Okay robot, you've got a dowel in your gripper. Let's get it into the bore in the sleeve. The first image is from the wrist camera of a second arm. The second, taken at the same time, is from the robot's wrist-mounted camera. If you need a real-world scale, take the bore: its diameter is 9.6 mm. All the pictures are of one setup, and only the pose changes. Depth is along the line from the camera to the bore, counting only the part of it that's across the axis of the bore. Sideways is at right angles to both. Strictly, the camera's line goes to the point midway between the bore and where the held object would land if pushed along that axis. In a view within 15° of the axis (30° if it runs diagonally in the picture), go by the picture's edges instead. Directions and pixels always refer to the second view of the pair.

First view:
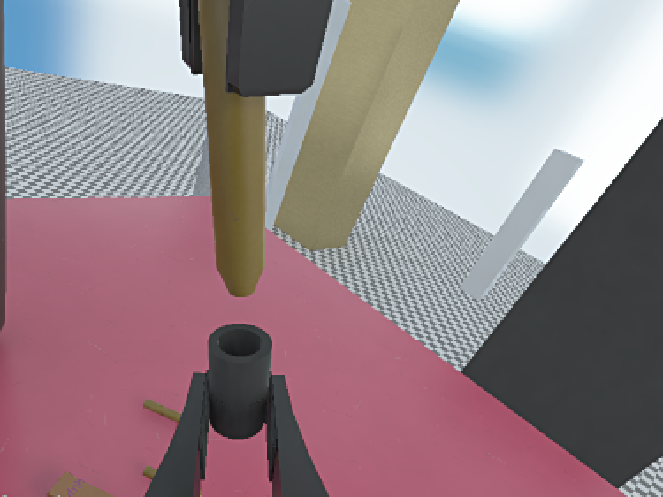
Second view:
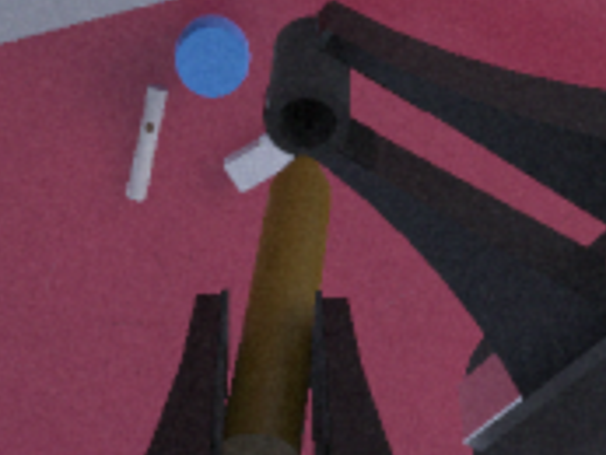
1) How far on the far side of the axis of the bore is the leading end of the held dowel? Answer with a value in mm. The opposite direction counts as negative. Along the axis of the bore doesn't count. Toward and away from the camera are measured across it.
0
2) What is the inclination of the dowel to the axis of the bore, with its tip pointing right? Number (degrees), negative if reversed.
3
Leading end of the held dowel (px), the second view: (303, 169)

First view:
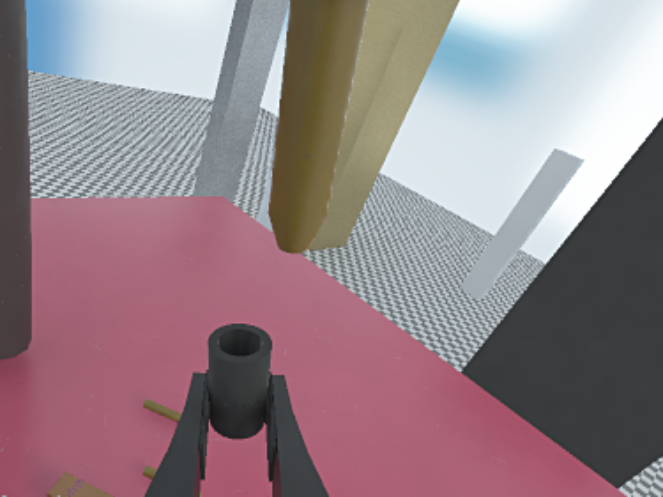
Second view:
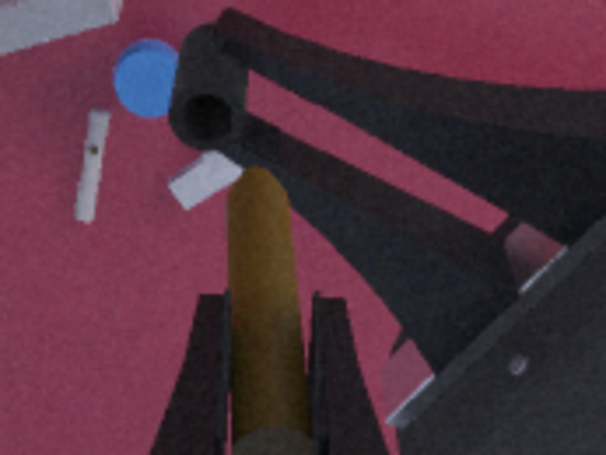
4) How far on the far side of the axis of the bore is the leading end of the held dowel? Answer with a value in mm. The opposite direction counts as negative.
-5
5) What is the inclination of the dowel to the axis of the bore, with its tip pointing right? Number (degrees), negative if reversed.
-3
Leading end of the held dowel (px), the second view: (255, 180)

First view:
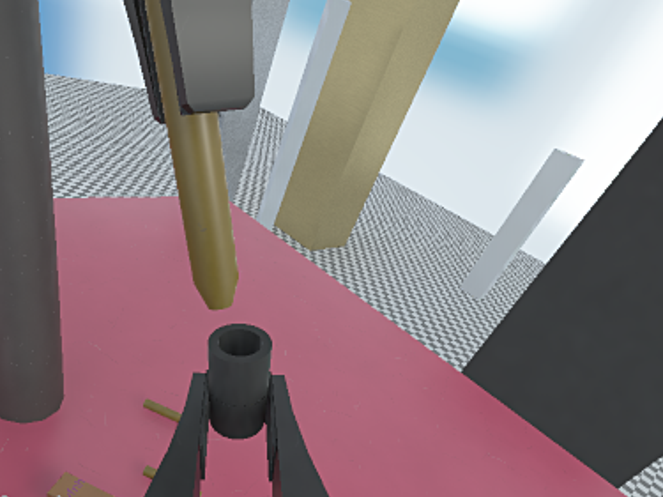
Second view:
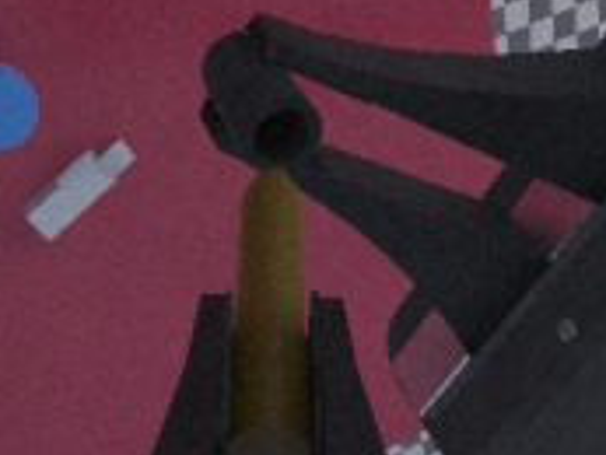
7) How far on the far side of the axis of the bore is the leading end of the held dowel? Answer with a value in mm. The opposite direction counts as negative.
1
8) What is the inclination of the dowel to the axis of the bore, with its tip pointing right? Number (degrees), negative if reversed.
16
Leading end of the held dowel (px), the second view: (272, 181)

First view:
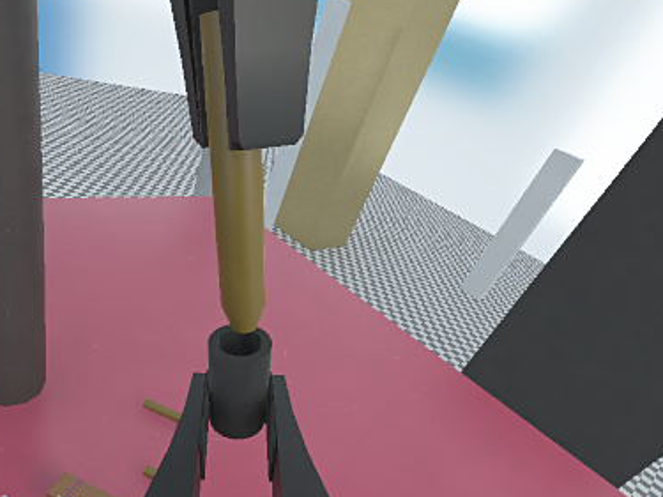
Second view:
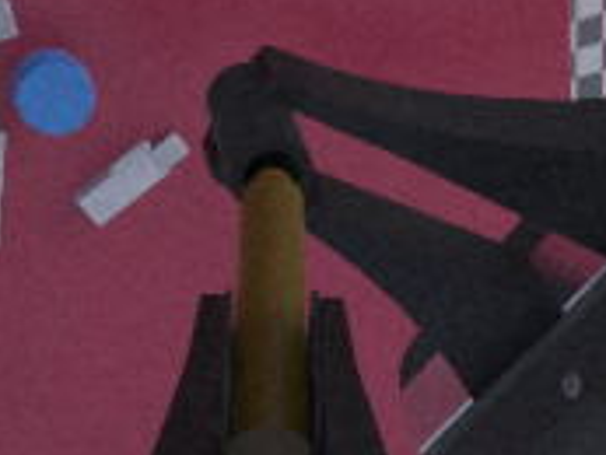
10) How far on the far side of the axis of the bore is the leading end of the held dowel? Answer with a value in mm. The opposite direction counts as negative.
-1
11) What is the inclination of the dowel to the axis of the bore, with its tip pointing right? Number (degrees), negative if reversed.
11
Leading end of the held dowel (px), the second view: (272, 181)

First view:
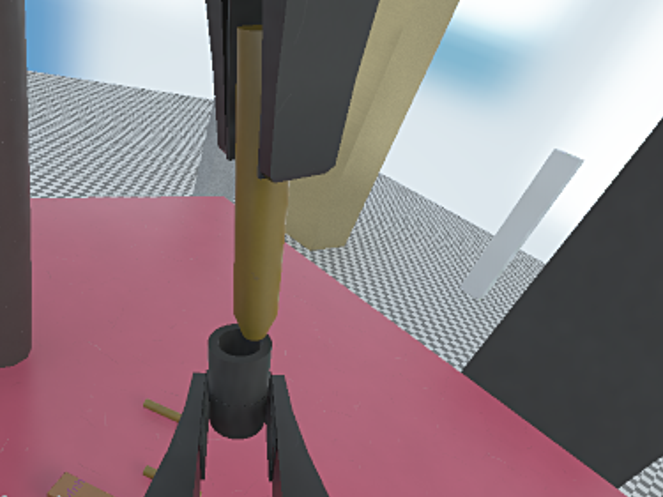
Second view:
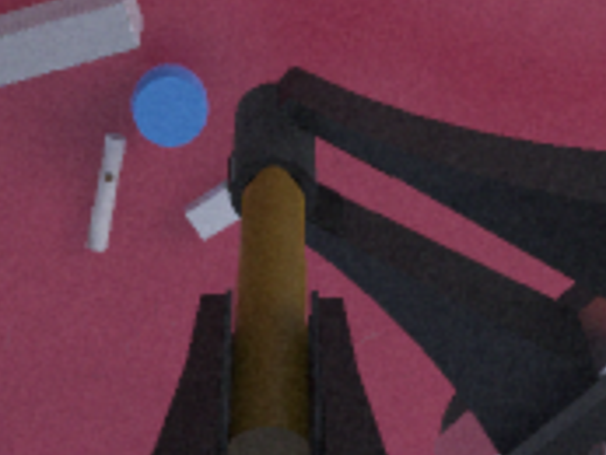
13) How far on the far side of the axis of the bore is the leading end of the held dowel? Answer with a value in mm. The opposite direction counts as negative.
-4
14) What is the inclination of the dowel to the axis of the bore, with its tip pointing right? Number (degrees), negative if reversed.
0
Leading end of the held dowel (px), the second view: (273, 180)
